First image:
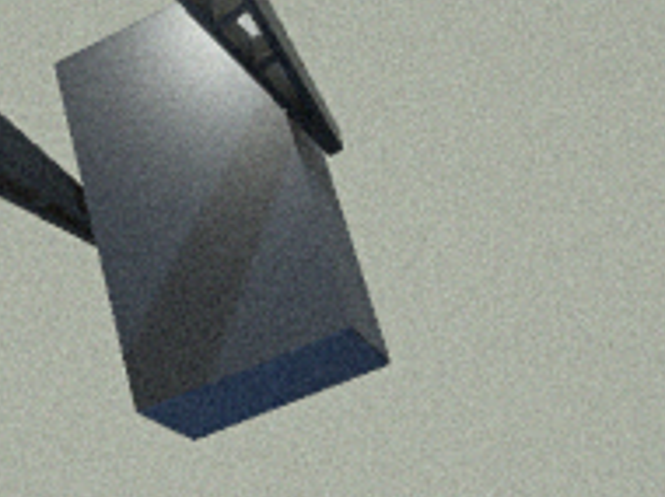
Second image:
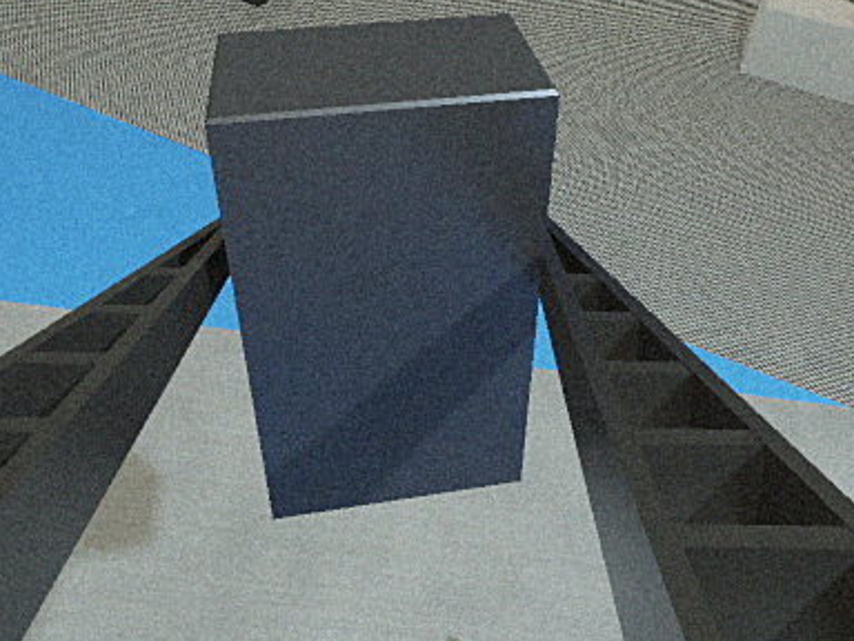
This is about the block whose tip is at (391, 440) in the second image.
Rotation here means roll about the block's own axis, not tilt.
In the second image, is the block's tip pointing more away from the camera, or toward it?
away
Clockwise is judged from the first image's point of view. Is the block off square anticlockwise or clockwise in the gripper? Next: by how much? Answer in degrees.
11° clockwise
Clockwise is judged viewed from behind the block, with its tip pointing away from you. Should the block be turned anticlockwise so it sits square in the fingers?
no
